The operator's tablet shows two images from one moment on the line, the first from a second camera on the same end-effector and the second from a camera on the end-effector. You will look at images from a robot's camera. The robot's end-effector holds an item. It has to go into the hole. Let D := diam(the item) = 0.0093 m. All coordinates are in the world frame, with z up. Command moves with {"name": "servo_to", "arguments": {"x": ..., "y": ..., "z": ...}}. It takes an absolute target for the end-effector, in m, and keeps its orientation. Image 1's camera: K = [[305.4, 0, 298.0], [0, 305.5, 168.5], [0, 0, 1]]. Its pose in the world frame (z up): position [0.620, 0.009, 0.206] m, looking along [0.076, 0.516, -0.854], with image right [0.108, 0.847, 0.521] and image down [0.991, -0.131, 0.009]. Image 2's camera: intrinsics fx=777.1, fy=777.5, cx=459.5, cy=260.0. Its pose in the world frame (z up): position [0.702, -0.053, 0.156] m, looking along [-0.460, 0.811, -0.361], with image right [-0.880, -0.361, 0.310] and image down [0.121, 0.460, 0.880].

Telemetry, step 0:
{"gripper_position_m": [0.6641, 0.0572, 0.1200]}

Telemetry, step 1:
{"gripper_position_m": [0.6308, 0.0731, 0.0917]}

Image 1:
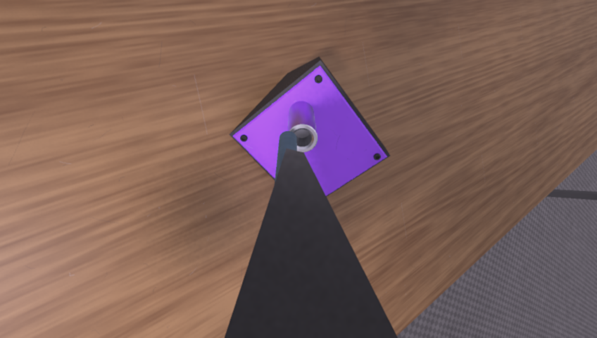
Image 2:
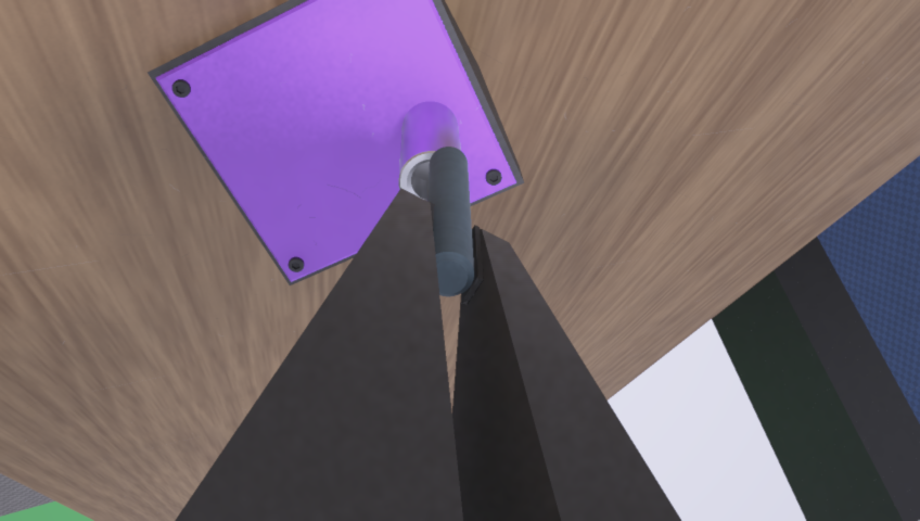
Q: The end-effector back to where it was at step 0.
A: {"name": "servo_to", "arguments": {"x": 0.6641, "y": 0.0572, "z": 0.1200}}
